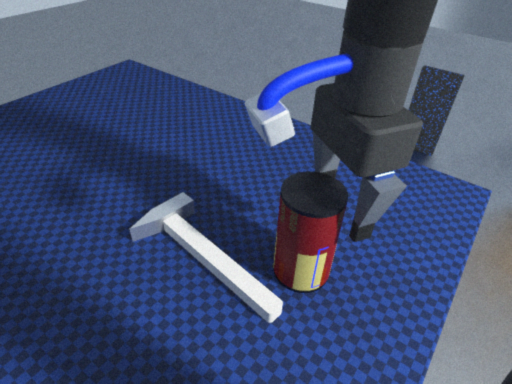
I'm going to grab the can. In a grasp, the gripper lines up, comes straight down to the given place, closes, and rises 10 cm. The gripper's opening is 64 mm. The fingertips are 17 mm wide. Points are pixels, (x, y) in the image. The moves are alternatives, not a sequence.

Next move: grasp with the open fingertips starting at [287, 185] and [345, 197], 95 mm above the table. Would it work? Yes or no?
No

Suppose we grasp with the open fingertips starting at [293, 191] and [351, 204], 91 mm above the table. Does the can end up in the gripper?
No
